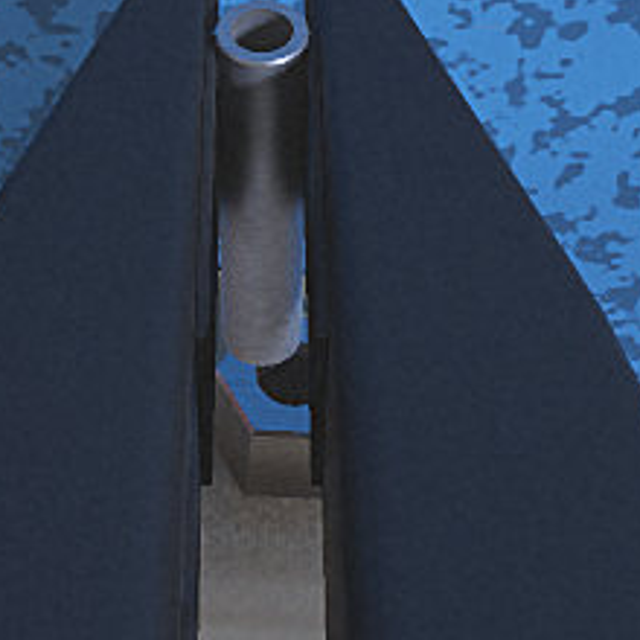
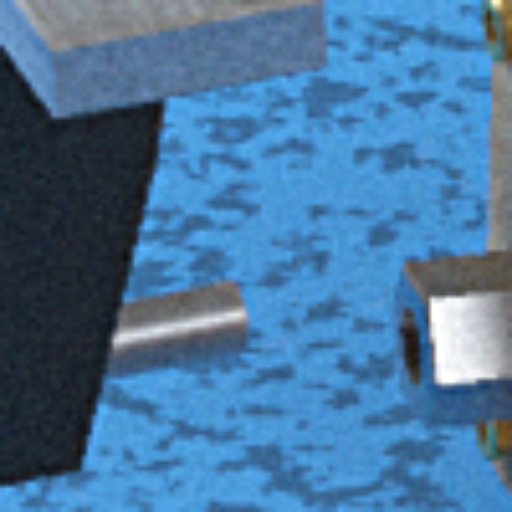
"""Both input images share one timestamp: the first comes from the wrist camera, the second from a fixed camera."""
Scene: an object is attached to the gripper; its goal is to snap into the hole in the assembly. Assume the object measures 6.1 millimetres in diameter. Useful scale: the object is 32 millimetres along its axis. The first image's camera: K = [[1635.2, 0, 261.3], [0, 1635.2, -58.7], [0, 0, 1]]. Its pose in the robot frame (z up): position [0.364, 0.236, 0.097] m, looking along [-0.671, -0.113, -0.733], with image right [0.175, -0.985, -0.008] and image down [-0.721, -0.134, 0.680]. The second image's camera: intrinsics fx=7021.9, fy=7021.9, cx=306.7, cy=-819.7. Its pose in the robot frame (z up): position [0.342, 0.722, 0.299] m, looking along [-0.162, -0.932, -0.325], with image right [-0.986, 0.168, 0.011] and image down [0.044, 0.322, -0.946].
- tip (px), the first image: [261, 332]
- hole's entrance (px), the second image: [411, 345]
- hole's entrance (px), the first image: [293, 372]
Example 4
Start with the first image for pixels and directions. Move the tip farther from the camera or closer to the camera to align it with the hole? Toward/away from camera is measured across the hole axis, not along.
farther
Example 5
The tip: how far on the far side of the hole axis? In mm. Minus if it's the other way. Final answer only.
-7
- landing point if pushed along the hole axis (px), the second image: [425, 294]
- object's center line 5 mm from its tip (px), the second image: [178, 328]
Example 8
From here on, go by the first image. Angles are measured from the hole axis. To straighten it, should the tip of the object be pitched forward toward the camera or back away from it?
The tip should be pitched back away from the camera.
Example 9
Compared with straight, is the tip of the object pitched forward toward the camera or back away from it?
The tip is pitched forward toward the camera.
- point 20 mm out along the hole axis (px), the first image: [315, 231]
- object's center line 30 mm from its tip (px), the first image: [261, 50]
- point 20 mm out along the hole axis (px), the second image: [177, 374]
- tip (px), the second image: [236, 316]
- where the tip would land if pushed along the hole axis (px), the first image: [247, 442]
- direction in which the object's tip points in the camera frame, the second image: [0.94, -0.14, 0.31]
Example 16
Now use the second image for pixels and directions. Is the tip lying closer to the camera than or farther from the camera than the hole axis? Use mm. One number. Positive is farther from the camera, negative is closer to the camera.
-7
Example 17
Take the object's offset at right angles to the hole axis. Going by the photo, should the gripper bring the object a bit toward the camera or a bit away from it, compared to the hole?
A bit away from the camera, 7 mm.
